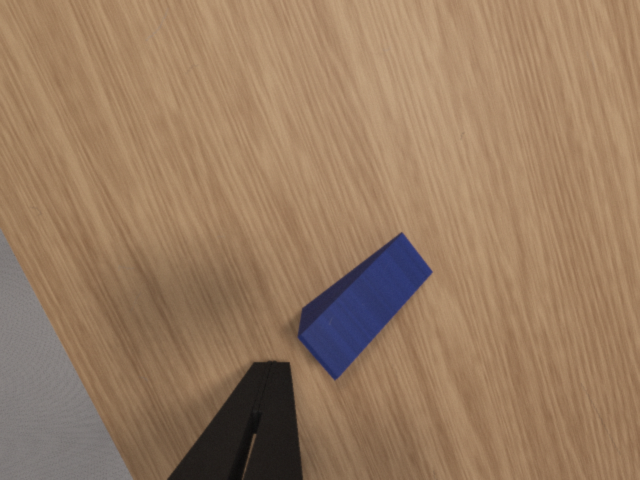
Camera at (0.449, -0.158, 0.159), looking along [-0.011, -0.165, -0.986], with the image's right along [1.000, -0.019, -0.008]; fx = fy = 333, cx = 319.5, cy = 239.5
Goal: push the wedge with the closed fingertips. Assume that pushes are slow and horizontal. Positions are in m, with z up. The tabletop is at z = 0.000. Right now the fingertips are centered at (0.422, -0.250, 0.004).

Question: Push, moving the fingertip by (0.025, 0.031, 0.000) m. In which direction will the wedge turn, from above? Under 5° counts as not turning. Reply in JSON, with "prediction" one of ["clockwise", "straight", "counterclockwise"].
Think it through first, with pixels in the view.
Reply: The push goes from (272, 369) to (319, 310).
In the view, it goes mostly up.
The center of mass is at (354, 308). Projected to the push's height, it's at (352, 302).
The push's line passes left of the center of mass.
Pushing up, left of the center of mass, turns it clockwise.
Answer: {"prediction": "clockwise"}

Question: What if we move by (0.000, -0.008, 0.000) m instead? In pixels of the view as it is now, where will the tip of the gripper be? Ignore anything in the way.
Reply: (273, 383)
